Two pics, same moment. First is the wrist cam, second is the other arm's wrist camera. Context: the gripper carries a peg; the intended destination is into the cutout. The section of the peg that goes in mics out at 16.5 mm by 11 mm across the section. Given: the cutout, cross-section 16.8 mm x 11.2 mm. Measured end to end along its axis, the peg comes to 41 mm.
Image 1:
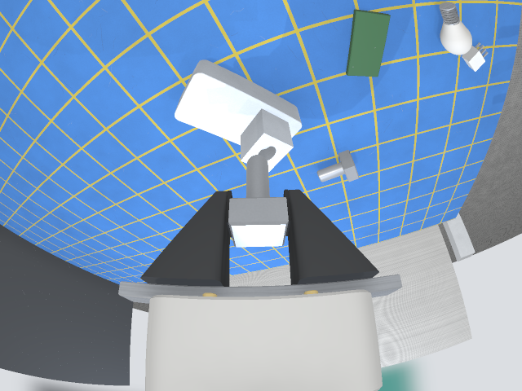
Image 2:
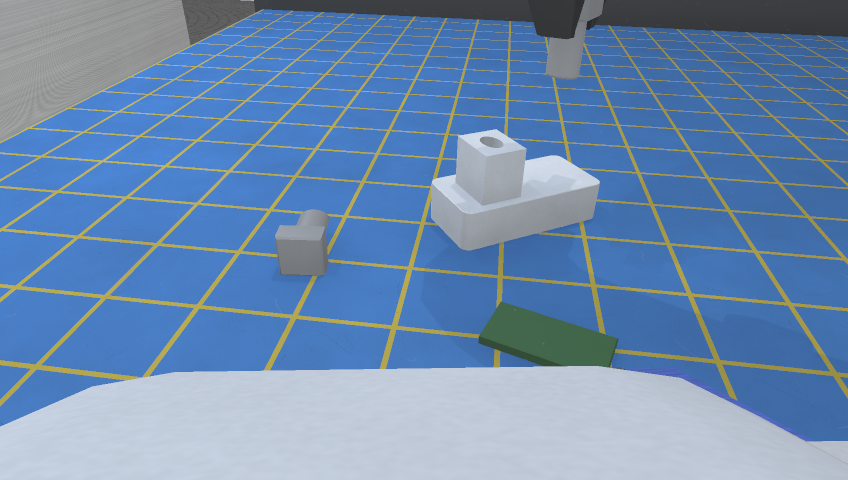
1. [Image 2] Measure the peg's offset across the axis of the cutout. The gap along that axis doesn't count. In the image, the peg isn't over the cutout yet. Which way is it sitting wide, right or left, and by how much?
Right, 31.8 mm
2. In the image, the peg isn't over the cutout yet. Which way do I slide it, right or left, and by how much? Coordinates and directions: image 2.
Left, 31.8 mm
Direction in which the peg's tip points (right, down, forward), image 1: [-0.04, -0.84, 0.55]
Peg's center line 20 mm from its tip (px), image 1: (257, 196)
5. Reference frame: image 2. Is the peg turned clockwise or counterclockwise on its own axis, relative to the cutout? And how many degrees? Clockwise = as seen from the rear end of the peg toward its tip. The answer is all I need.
33° counterclockwise
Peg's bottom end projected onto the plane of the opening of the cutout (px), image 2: (550, 149)
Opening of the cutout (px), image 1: (266, 154)
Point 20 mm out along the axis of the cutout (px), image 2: (494, 106)
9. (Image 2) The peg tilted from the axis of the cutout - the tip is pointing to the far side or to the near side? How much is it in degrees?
2° to the near side
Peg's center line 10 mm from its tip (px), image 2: (564, 55)
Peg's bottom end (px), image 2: (561, 76)
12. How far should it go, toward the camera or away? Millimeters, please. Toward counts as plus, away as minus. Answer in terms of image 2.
-3.2 mm
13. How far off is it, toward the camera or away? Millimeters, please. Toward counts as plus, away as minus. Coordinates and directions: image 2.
+3.2 mm
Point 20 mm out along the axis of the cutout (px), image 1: (268, 175)
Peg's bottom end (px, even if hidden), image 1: (257, 164)
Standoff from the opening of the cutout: 38.9 mm
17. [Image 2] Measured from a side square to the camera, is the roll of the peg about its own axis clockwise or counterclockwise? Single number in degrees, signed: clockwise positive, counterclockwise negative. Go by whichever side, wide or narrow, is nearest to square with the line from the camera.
+17
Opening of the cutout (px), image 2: (491, 142)
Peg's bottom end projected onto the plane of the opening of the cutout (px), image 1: (254, 119)
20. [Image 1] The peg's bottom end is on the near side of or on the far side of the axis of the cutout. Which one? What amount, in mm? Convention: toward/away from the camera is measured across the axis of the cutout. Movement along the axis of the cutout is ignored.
31.3 mm to the near side
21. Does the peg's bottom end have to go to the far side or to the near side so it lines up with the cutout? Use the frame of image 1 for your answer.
Far side
